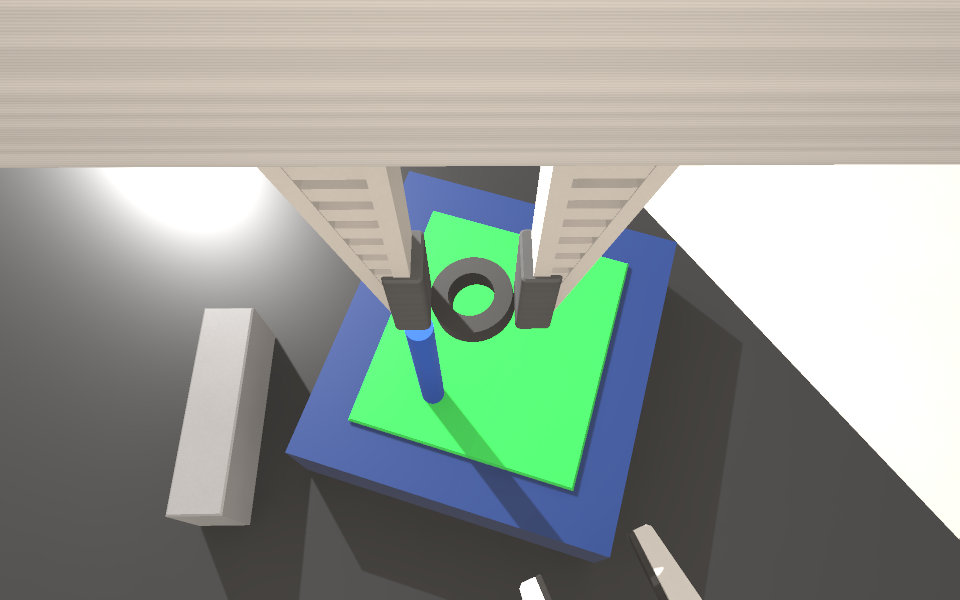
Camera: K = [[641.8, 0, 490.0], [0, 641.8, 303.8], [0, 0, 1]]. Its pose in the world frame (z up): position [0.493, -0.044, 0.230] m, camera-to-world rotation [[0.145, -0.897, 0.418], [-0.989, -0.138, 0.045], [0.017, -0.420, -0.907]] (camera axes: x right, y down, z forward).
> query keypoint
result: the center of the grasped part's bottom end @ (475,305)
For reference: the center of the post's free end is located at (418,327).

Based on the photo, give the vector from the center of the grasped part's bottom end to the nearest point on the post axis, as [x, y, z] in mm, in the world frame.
[-2.3, 14.0, 0.0]

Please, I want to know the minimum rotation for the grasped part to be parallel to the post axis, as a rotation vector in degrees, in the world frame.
[8, 2, 0]

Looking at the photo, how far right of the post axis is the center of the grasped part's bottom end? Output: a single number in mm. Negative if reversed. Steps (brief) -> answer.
Leading end at (475,305), post at (418,327)
Gap along the axis ≈ 13.0 mm
Pushed straight on, it lands at (475,326)
Its miss has a component of 56.4 px right
Scale that way ≈ 4.0 px/mm
Offset = 56.4 / 4.0 = 14.1 mm
So: 14.1

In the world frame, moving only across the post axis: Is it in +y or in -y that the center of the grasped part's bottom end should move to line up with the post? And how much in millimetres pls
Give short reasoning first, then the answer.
Move right ≈ -14.1 mm, along [0.27, -0.96, 0.00]
Move away from the camera ≈ 1.6 mm, along [0.96, 0.27, 0.00]
y: -14.1 × -0.96 + 1.6 × 0.27 = 14.0 mm
So: +y, 14.0 mm

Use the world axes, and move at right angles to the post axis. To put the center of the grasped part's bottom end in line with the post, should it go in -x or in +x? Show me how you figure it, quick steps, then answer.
Move right ≈ -14.1 mm, along [0.27, -0.96, 0.00]
Move away from the camera ≈ 1.6 mm, along [0.96, 0.27, 0.00]
x: -14.1 × 0.27 + 1.6 × 0.96 = -2.3 mm
So: -x

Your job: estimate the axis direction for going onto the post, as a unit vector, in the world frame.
[0.00, 0.00, -1.00]

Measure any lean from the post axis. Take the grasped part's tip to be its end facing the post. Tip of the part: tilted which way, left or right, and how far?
9° to the right

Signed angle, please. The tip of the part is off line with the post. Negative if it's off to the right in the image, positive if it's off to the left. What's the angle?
-9°

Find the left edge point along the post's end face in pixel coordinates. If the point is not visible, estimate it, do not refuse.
(404,328)

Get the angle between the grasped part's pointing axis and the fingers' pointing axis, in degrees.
9°

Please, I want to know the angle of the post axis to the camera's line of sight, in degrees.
23°

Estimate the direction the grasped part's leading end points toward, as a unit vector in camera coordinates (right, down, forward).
[0.13, 0.40, 0.90]

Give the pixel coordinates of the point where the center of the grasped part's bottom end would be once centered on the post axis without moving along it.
(414,305)

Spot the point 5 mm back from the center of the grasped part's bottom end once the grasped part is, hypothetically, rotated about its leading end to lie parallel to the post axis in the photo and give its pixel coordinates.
(475,295)

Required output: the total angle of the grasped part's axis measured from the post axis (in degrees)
9°
